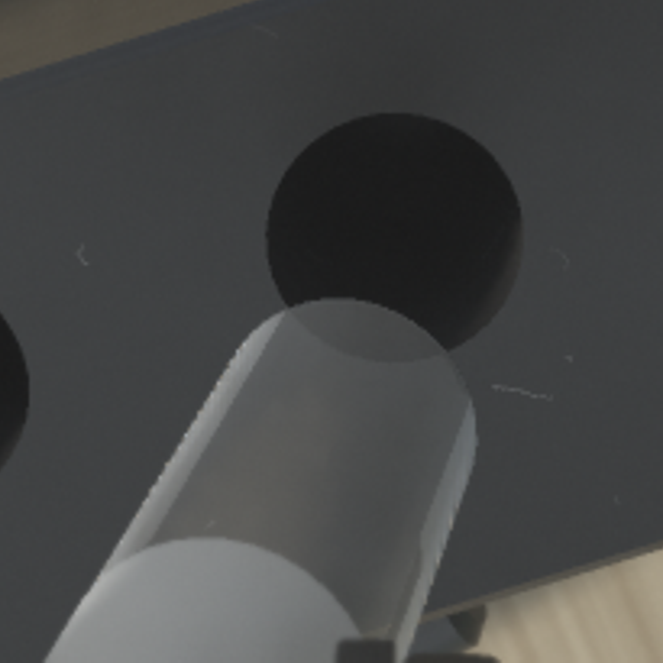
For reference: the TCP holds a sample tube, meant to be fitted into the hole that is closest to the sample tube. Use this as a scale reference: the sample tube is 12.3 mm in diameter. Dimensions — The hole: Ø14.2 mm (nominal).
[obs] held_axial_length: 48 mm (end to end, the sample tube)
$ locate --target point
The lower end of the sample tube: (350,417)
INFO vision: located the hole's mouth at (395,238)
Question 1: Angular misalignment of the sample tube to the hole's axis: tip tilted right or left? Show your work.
Tip at (350,417)
10 mm back along its center line: (301,520)
If it were straight, that would be at (339,523)
The difference has a component of 37.9 px left
At about 23.3 px/mm, that's 37.9 / 23.3 = 1.6 mm
Its back end leans asin(1.6 / 10) = 9° that way, so its tip points right
Answer: Right
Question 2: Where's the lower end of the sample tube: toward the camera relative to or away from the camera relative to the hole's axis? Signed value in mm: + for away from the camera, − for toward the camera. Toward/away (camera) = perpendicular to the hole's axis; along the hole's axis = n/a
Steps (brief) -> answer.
Tip at (350,417), hole at (395,238)
Gap along the axis ≈ 20.8 mm
Pushed straight in, it lands at (368,247)
Its miss has a component of 11.8 px away from the camera
Scale that way ≈ 17.62 px/mm
Offset = 11.8 / 17.62 = 0.7 mm
Answer: 0.7
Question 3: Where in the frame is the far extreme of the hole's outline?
(383,362)
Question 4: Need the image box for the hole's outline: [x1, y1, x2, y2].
[266, 113, 523, 362]
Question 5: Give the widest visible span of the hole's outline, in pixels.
258 px
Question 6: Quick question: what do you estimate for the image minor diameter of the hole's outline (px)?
248 px
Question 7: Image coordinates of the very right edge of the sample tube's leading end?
(466,436)
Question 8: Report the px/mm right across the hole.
18.1
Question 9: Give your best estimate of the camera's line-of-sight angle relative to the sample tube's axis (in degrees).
27 degrees
